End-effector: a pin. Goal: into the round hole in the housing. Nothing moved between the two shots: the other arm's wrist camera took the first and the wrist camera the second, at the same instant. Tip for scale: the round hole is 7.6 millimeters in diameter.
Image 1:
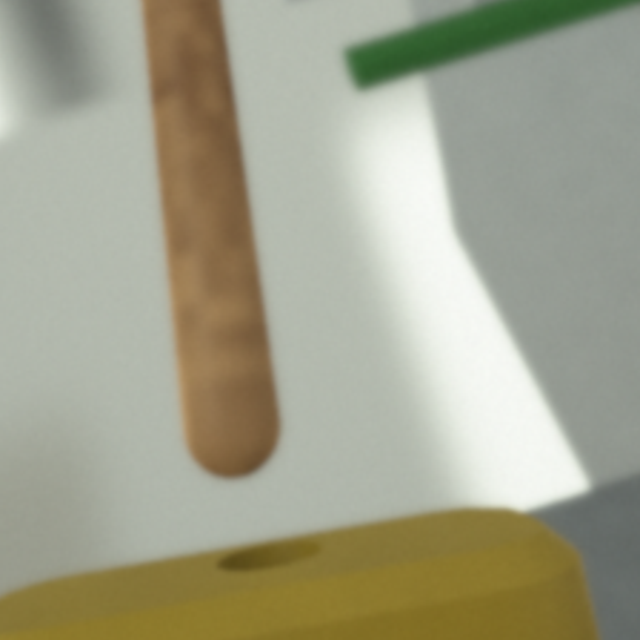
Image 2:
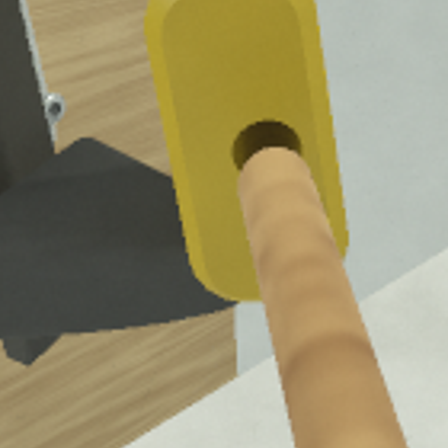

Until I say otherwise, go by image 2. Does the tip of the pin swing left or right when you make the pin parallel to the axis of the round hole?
Right
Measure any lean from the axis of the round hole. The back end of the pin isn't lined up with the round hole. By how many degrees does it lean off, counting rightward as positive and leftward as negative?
+8.3°
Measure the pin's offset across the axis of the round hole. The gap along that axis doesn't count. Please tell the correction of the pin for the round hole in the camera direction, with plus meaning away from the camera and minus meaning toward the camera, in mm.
+1.5 mm
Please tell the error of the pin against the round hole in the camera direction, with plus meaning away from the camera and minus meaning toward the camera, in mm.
-1.5 mm
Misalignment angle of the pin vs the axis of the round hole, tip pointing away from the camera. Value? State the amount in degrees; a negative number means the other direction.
0.4
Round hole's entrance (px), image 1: (269, 555)
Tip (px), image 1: (238, 478)
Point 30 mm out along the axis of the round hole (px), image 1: (212, 142)
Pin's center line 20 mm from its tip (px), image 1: (206, 213)
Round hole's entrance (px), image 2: (267, 151)
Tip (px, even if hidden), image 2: (269, 166)
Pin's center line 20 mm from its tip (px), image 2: (306, 293)
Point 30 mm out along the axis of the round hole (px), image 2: (270, 355)
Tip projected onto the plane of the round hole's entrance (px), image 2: (269, 139)
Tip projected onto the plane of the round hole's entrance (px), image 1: (248, 557)
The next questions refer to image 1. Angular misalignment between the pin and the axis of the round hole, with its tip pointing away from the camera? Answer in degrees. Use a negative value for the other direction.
-8.2
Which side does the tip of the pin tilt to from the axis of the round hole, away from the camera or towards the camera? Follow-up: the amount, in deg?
8.2 degrees towards
